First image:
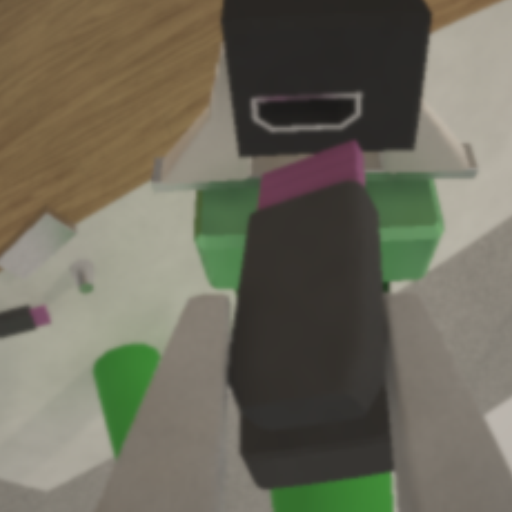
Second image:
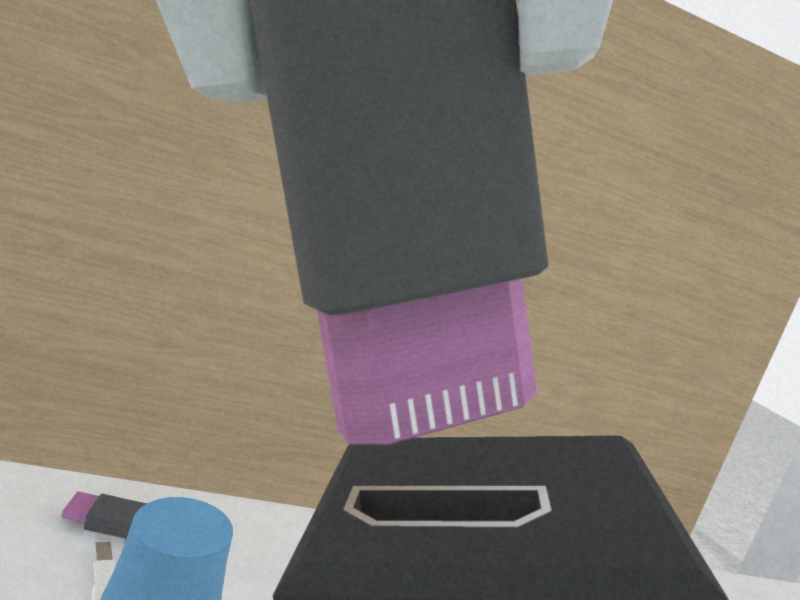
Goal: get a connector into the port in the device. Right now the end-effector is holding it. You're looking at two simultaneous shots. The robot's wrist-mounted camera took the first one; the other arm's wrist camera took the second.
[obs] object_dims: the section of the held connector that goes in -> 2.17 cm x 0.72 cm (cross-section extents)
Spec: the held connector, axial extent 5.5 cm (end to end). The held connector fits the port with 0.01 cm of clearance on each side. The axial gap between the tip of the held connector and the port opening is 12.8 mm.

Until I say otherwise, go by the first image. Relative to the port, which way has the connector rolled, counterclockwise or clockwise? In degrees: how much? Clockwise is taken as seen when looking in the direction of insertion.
26° counterclockwise
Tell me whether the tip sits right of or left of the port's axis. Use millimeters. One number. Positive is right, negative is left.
0.4
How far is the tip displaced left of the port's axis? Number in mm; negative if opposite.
-0.4
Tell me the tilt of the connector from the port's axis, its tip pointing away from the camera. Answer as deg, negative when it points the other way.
1
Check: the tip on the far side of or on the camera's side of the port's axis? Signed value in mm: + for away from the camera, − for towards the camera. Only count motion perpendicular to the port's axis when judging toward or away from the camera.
5.3
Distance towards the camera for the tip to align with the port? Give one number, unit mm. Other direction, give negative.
5.3
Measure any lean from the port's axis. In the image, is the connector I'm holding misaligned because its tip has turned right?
Yes
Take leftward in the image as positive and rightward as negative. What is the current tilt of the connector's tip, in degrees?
-5°
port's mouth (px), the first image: (306, 112)
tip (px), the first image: (314, 168)
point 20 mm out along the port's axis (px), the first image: (313, 172)
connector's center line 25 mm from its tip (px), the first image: (311, 260)
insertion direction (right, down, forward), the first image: [0.01, -0.77, 0.64]
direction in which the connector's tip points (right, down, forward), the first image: [0.10, -0.76, 0.64]
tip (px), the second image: (444, 416)
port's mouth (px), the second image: (445, 505)
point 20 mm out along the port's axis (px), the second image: (437, 339)
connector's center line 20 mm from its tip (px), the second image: (416, 229)
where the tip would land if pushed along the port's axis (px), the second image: (450, 528)
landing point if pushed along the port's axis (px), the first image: (310, 131)
